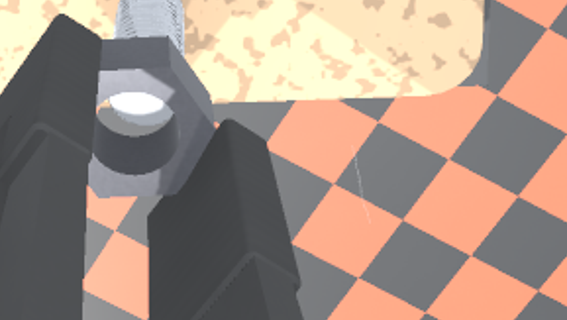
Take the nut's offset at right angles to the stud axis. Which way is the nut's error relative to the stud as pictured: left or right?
Left

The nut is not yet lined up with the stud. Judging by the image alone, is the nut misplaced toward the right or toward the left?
Toward the left

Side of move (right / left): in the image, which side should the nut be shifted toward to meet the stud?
Right
